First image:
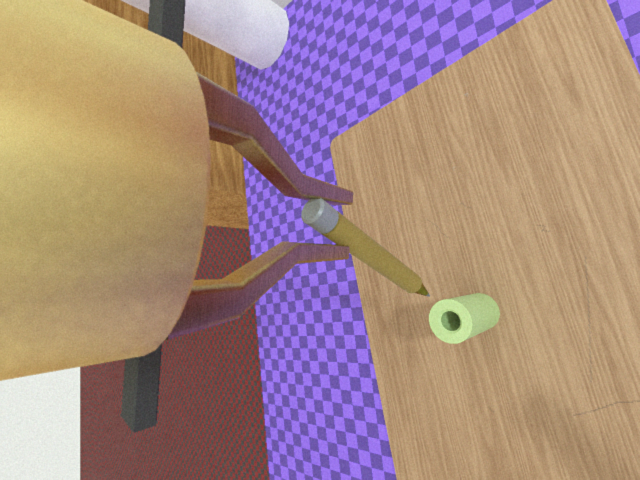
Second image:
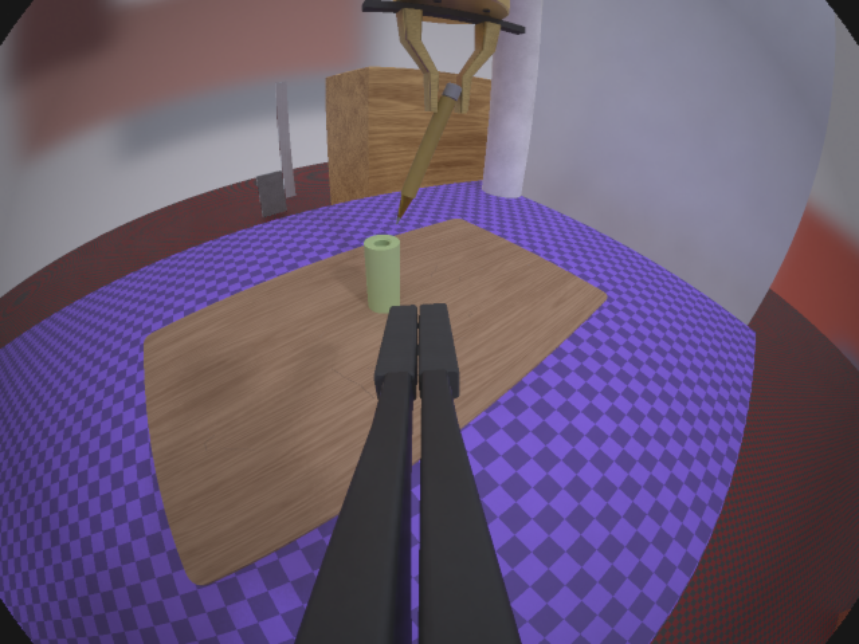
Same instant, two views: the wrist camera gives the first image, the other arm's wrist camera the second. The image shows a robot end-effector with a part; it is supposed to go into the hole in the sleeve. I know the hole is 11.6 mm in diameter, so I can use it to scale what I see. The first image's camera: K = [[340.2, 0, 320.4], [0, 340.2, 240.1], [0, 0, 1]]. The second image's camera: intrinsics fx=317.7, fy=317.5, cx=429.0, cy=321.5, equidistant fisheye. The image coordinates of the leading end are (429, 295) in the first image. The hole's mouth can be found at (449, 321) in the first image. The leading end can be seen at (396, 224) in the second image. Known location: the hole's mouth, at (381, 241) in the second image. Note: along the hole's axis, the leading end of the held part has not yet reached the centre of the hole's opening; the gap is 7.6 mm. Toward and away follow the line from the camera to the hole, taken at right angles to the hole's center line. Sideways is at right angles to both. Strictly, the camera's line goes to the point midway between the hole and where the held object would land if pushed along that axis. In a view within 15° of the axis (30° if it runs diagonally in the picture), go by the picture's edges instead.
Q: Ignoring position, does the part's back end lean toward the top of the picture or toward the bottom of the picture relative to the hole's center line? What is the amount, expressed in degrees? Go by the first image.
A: 20° up

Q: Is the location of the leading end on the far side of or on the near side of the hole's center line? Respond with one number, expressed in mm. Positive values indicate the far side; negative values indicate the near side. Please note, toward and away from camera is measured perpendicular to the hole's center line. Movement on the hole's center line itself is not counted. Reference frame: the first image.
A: 3.8
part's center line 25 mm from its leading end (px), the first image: (410, 282)
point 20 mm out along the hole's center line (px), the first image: (435, 326)
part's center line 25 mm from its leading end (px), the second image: (408, 192)
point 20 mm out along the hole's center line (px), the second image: (381, 215)
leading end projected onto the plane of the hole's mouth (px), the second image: (396, 233)
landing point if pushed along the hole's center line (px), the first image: (434, 294)

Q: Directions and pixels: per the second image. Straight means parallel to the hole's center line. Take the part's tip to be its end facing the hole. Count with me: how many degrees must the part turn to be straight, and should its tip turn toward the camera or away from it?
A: 7 degrees, away from the camera.

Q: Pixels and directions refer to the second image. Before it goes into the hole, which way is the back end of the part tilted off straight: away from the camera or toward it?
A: The back end is tilted 7° away from the camera.

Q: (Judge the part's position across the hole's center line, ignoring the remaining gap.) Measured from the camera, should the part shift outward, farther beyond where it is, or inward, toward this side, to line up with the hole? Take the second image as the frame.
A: Inward
